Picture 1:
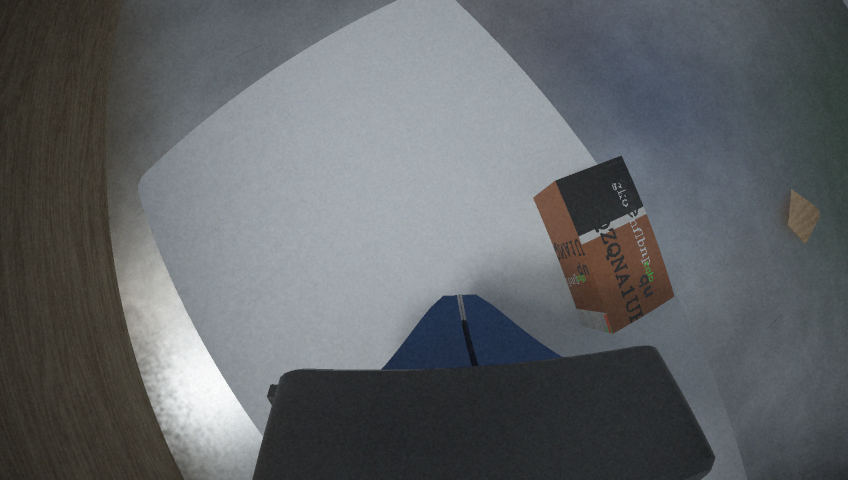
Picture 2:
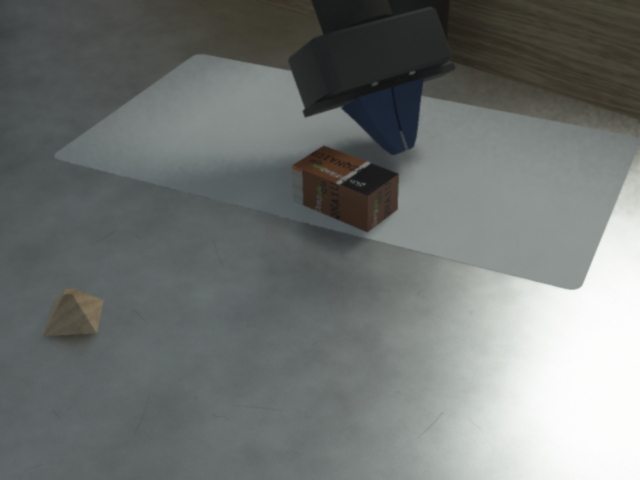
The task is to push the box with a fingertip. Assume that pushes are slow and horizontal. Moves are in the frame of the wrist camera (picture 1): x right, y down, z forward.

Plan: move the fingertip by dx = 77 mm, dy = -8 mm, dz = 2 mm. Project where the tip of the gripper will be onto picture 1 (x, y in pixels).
[619, 282]

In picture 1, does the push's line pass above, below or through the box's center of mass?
Below it

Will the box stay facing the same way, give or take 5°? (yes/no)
no
